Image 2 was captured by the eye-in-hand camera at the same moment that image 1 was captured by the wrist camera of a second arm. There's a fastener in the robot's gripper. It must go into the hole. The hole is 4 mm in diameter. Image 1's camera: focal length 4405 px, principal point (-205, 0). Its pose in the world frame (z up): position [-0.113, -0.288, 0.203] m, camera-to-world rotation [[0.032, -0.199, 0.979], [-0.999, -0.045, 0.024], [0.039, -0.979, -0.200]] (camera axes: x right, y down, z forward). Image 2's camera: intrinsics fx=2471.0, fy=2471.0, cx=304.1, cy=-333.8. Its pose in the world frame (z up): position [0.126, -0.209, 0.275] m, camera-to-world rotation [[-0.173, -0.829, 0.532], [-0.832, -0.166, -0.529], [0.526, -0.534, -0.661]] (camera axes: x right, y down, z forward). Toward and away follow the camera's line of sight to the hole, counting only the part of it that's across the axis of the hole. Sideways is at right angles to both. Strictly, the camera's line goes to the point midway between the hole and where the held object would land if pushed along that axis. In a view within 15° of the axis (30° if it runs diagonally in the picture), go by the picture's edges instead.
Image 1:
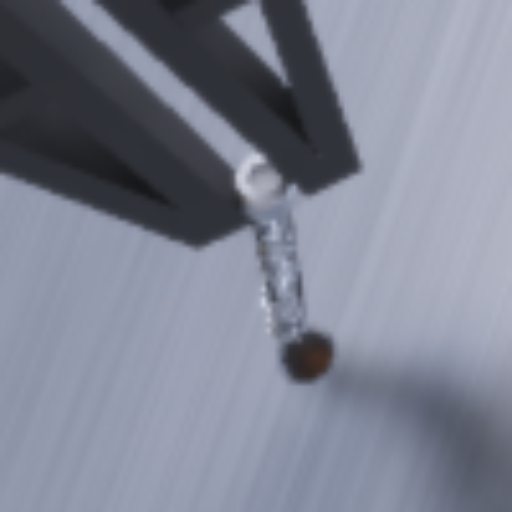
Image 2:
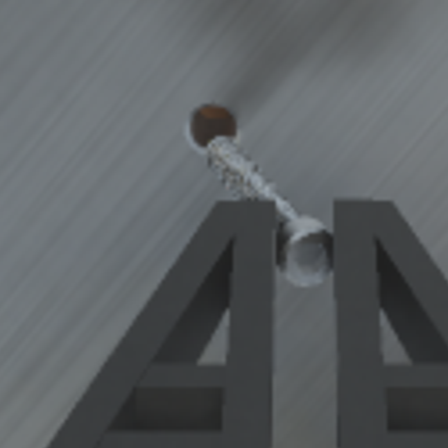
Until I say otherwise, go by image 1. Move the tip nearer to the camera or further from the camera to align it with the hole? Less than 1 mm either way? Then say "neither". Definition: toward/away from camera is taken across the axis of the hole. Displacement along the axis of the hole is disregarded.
neither

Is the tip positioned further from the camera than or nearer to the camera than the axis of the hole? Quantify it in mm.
0.3 mm nearer

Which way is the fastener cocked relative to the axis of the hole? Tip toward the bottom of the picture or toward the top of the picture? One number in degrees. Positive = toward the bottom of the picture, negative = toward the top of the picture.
18

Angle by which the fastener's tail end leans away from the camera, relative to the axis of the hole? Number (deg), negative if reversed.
-9

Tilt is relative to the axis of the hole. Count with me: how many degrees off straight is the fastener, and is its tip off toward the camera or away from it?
9 degrees, away from the camera.
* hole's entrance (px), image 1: (305, 354)
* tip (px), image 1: (288, 326)
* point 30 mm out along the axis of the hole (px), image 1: (134, 201)
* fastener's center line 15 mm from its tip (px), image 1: (272, 224)
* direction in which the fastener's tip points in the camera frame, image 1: [0.17, 0.54, 0.82]
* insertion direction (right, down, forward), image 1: [0.49, 0.42, 0.77]
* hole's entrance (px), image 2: (213, 130)
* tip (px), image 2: (220, 152)
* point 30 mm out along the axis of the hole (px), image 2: (198, 287)
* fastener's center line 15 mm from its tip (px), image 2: (281, 223)
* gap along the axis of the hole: 4.9 mm
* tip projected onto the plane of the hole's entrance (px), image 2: (222, 130)
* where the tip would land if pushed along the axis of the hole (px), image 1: (314, 349)

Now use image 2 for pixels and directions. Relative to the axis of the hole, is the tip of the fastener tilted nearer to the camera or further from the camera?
further

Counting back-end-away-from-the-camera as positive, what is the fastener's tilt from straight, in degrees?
-2 degrees
